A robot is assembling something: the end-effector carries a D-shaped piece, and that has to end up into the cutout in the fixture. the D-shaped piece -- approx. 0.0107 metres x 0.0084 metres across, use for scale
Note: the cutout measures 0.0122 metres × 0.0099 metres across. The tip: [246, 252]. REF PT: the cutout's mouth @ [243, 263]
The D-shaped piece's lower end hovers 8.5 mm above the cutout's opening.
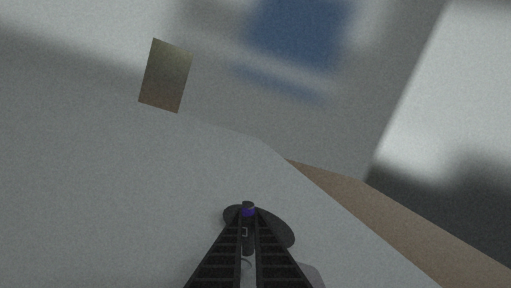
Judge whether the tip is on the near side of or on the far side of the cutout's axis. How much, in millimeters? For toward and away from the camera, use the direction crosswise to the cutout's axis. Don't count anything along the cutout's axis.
Far side, 1 mm
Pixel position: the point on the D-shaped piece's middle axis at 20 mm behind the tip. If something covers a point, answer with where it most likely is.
[246, 226]
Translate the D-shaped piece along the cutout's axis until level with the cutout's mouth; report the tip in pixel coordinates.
[242, 261]
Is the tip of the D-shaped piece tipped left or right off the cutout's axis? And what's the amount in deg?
Right, 18 degrees
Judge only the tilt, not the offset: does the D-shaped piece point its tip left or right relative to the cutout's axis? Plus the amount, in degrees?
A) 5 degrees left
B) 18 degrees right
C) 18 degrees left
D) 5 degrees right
B
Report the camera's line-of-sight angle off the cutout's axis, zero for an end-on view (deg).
56 degrees
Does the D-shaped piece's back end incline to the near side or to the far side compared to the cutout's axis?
Near side
